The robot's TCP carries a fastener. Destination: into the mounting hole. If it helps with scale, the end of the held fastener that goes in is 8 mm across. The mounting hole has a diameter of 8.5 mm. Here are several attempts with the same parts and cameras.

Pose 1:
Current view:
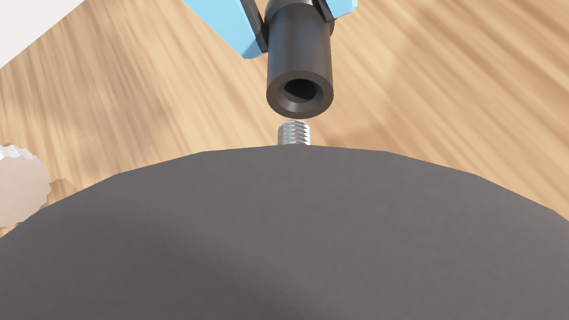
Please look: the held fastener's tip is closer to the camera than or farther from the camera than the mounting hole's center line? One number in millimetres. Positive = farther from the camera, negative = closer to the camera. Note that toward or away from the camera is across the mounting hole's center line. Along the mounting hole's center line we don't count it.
0.6

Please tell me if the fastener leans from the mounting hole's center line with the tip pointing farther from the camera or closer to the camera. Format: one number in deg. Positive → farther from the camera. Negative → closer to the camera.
0

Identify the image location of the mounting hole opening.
(299,96)

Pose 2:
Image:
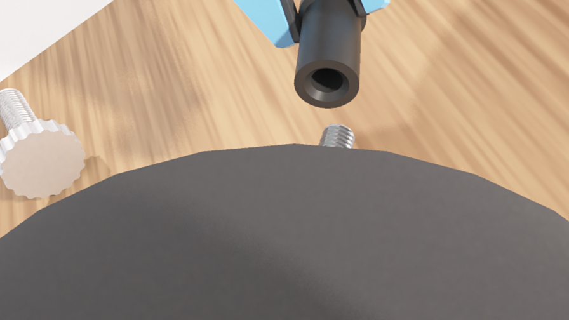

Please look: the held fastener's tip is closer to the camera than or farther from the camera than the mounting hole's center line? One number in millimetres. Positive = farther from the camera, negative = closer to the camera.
-0.2

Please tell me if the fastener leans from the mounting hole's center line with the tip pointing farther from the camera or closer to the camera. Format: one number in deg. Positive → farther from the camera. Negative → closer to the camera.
1

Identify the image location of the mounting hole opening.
(326,85)

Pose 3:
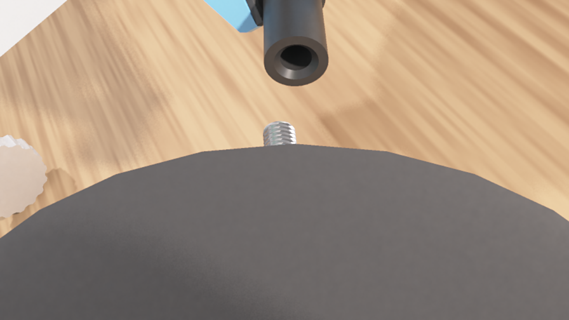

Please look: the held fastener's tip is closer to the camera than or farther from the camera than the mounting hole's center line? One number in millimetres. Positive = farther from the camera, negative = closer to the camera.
2.6

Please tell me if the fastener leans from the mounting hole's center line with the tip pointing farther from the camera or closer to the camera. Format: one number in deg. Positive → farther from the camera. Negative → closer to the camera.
0

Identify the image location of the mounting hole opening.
(296,62)

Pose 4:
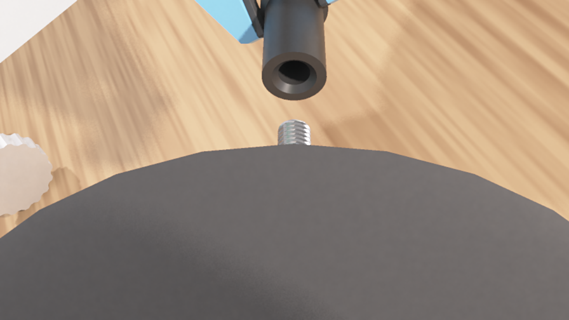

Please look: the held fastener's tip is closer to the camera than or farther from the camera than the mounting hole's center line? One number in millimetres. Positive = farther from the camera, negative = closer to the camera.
0.0

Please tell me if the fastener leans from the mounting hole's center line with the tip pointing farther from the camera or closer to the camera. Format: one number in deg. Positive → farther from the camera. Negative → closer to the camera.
0

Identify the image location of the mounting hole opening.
(294,77)

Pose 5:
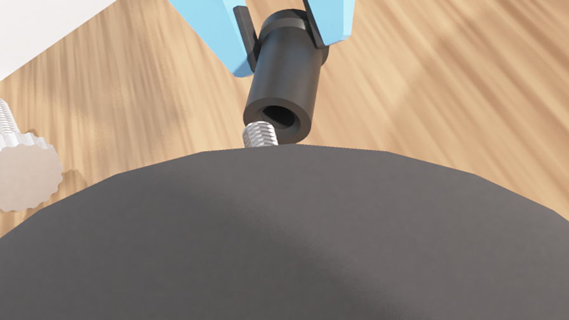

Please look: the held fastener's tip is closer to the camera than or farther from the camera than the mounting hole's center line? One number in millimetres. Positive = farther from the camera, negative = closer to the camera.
-0.6

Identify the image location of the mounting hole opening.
(276,122)

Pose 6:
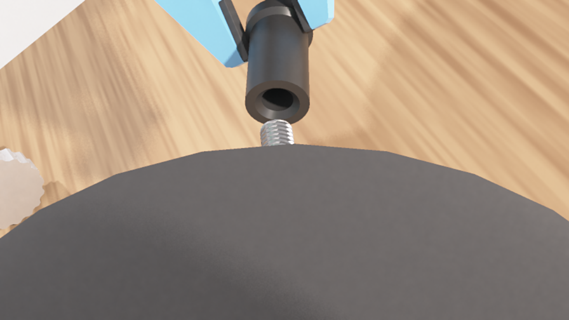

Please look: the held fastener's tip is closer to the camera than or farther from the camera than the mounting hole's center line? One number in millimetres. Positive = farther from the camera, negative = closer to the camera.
-5.0

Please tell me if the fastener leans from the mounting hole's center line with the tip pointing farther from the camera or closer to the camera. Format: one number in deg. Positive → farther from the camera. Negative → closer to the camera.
0

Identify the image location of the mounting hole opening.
(277,104)

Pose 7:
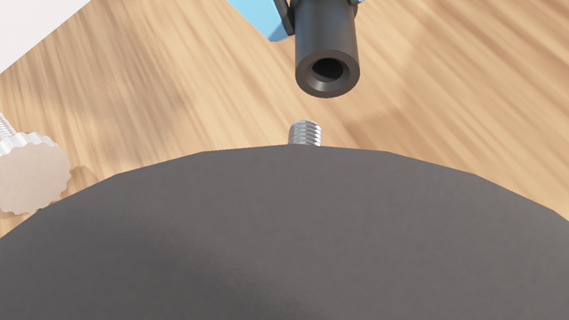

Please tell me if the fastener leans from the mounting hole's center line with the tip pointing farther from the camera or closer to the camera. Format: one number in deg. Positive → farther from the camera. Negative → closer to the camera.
0

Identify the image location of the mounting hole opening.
(327,74)

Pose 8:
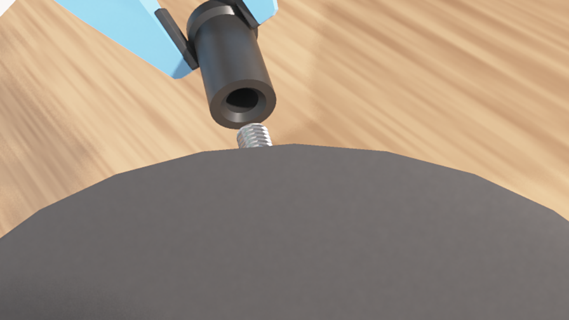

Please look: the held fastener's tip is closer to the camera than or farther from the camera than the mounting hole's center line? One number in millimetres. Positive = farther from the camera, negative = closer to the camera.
0.0

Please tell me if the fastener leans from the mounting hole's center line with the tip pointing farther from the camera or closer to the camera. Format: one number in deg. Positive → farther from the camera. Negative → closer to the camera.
0

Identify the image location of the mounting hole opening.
(243,105)
